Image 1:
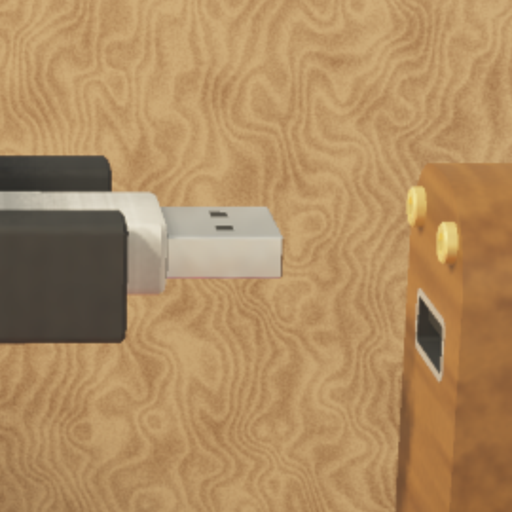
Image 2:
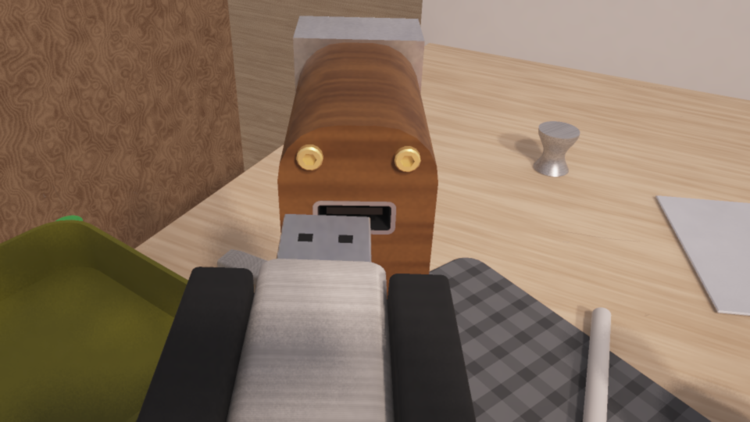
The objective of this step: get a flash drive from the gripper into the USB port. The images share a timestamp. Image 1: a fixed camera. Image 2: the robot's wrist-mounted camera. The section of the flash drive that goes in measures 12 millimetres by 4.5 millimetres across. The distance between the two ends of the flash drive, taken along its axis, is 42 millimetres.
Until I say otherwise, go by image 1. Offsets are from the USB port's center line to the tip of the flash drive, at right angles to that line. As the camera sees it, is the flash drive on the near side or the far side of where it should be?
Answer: the far side

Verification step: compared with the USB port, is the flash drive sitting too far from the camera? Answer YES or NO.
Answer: YES

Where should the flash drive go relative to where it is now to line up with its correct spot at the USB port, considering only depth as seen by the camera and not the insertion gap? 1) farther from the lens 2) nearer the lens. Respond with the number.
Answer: 2

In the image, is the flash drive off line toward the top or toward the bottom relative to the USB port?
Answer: Toward the top
